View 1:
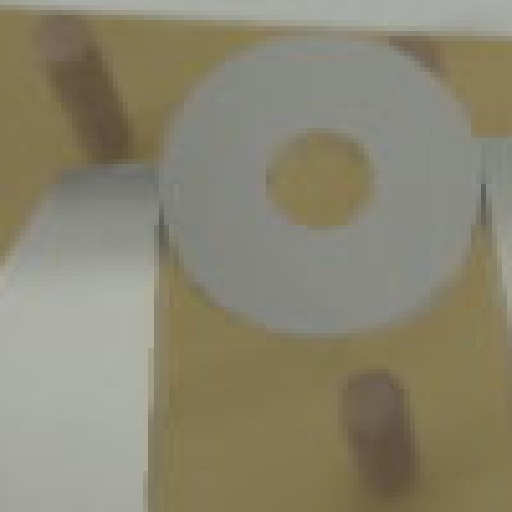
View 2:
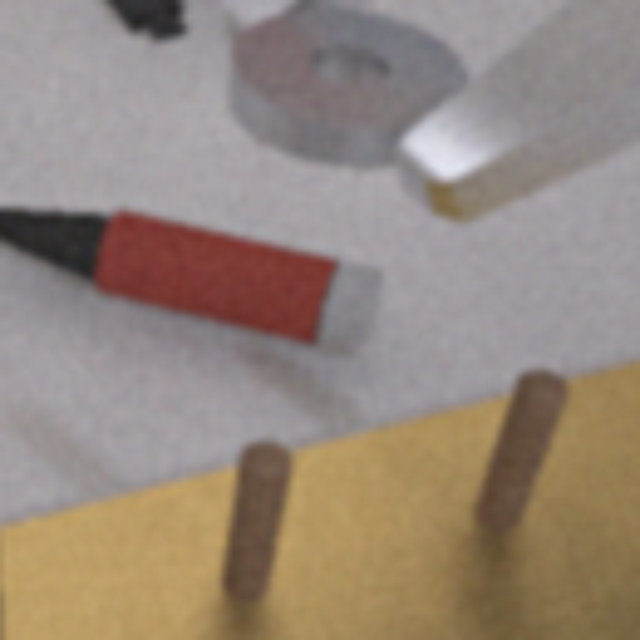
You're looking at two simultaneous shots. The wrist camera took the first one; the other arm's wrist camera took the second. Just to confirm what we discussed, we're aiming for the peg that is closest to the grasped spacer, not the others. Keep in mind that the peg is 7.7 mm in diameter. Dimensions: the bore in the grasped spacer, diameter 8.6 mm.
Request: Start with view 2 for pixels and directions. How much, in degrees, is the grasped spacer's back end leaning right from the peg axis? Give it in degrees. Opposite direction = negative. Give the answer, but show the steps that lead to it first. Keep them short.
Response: Bottom at (340, 107)
10 mm back along its center line: (358, 23)
If it were straight, that would be at (354, 28)
The difference has a component of 2.8 px right
At about 9.4 px/mm, that's 2.8 / 9.4 = 0.3 mm
Its back end leans asin(0.3 / 10) = 2° that way, so its bottom points left
Final answer: 2

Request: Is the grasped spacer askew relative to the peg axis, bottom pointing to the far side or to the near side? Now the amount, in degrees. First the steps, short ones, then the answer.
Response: If it were straight, the grasped spacer would be seen about 55° from end-on
It's seen about 61° from end-on
Its back end leans 61 - 55 = 6° to the far side, so its bottom points to the near side
Final answer: Near side, 6°
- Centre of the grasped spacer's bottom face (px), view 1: (321, 200)
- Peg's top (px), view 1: (372, 396)
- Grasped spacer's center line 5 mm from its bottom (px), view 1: (320, 180)
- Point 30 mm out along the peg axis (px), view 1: (352, 302)
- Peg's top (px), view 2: (268, 451)
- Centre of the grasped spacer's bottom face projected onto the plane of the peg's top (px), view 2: (277, 452)
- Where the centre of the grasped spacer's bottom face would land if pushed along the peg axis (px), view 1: (366, 405)
